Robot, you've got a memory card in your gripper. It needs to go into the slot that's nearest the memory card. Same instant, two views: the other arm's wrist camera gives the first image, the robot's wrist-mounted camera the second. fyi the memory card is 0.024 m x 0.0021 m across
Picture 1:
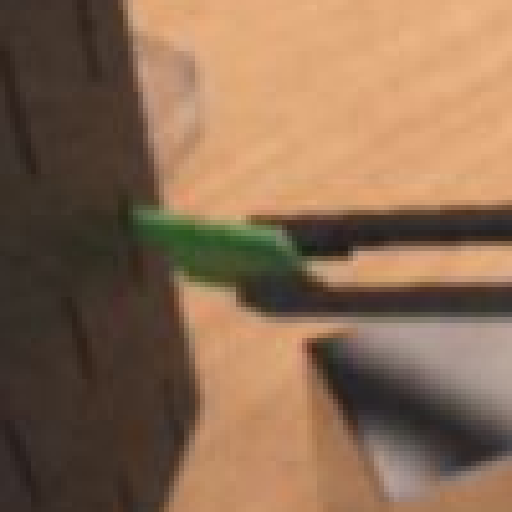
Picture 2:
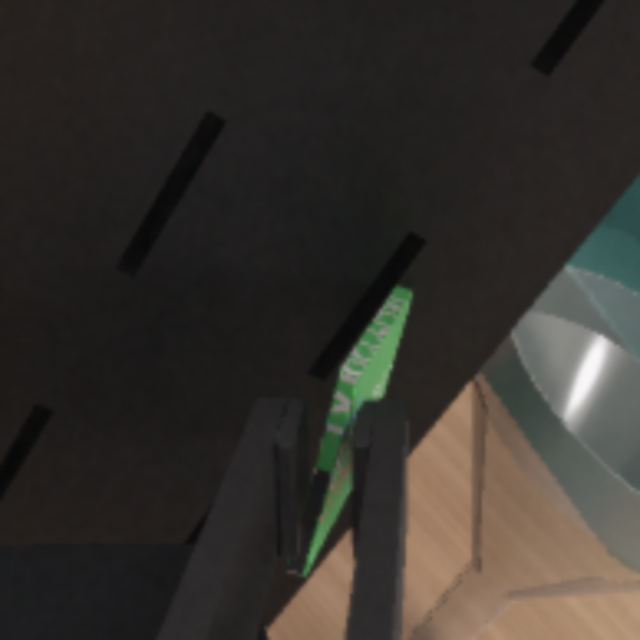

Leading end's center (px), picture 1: x=161, y=245
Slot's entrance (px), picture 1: x=131, y=242
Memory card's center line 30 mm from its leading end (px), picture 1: x=294, y=268
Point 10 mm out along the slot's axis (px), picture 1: x=181, y=248
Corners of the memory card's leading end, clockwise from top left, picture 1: x=134, y=206, x=190, y=272, x=186, y=281, x=129, y=216
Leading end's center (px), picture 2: x=380, y=377
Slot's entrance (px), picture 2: x=365, y=309
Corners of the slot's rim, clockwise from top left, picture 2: x=409, y=230, x=427, y=241, x=323, y=382, x=306, y=372
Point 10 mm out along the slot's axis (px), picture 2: x=358, y=355
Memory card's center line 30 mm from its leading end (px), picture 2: x=326, y=469
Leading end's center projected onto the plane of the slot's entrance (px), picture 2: x=382, y=363
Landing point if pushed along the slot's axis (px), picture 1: x=146, y=244
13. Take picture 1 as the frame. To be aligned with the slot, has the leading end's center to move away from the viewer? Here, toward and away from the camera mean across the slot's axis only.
No
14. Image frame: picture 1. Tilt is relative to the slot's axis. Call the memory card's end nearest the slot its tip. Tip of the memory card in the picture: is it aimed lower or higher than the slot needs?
higher
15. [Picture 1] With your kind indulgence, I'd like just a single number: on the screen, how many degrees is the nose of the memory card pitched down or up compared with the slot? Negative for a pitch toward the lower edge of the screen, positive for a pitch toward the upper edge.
+3°
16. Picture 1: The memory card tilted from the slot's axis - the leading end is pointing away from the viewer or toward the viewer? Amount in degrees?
Away, 17 degrees
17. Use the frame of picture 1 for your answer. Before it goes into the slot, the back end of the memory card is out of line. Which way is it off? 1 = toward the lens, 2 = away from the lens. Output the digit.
1
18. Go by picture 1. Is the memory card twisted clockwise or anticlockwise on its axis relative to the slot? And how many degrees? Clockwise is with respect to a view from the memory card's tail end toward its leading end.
Anticlockwise, 19 degrees
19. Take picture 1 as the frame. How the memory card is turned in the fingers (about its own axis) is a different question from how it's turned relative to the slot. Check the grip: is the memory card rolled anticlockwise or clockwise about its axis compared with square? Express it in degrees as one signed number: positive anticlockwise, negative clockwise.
-16
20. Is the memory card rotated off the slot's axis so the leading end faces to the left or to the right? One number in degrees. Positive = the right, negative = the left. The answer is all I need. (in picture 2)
9
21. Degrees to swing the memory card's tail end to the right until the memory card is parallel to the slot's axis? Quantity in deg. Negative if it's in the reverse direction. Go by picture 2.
9
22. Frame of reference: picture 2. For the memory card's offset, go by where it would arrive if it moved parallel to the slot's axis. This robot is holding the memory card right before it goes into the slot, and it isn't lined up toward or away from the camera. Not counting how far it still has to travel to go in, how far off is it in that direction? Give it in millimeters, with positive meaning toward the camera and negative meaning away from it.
-7.5 mm
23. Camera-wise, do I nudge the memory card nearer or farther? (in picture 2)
nearer
